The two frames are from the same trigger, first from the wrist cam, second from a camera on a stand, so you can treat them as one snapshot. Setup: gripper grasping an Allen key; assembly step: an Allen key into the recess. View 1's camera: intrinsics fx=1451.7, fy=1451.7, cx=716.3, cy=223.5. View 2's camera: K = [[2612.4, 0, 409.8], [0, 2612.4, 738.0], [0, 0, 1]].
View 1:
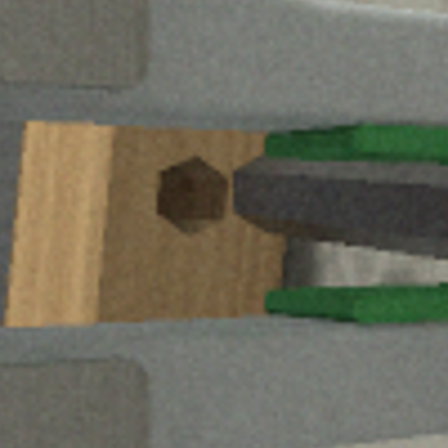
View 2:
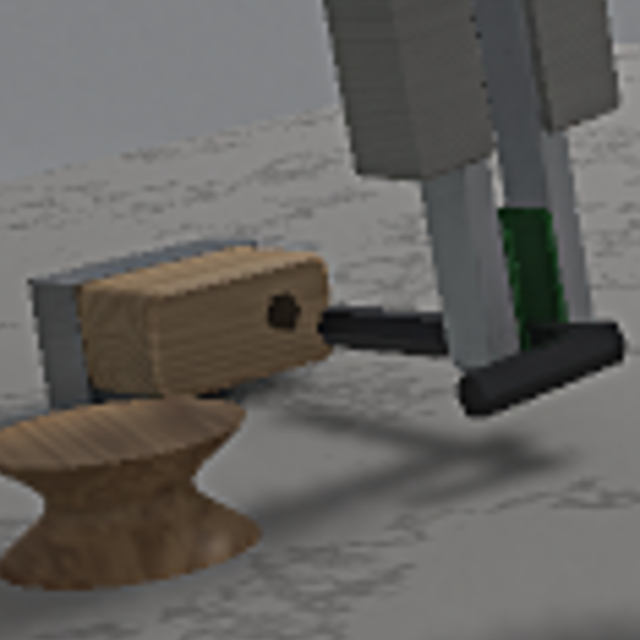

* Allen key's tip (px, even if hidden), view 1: (265, 191)
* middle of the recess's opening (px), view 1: (193, 196)
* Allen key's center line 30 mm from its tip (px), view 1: (404, 205)
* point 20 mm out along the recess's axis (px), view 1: (273, 195)
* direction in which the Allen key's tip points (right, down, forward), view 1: [-0.64, -0.06, 0.76]
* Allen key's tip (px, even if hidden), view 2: (332, 325)
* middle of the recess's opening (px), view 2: (283, 313)
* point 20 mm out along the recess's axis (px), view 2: (344, 320)
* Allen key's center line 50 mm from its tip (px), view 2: (488, 339)
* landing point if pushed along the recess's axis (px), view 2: (286, 319)
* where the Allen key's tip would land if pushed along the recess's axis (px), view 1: (205, 192)

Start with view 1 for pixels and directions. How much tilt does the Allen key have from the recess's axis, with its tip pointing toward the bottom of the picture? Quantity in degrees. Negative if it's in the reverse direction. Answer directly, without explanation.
-2

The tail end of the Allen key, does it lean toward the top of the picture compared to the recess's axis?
no

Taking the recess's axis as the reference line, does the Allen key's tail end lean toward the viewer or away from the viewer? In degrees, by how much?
toward, 2°

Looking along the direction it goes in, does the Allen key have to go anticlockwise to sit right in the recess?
No

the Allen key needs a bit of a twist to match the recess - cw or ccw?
cw

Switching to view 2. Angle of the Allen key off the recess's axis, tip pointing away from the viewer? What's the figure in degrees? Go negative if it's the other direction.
3

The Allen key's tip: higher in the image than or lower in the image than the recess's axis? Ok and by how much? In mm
lower, 1.1 mm
